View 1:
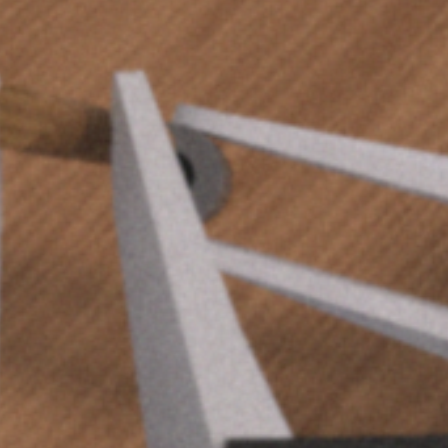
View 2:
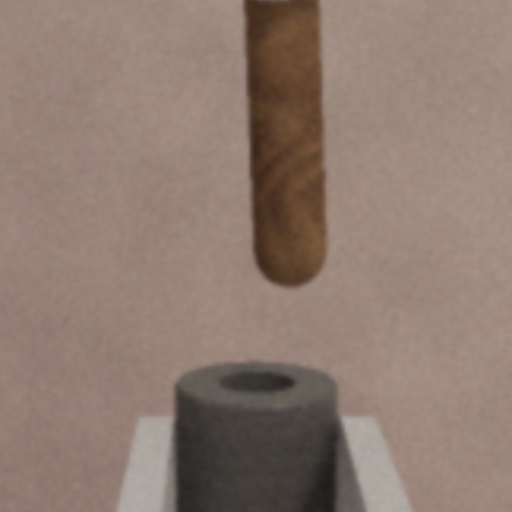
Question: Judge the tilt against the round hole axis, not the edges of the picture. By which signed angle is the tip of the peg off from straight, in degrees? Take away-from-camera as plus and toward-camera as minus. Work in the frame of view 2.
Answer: -9.4°
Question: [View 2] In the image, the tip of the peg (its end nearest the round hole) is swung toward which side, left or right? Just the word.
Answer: right
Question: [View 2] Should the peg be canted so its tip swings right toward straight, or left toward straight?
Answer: Left
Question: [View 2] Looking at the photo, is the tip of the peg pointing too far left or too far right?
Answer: It's pointing too far right.
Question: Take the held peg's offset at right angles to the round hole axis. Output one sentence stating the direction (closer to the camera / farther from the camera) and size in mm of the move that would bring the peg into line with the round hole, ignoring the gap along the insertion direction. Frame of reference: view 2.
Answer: Move it 2.3 mm closer to the camera.
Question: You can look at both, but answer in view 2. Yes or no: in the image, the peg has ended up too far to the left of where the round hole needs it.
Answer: No
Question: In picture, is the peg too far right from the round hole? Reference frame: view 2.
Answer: Yes
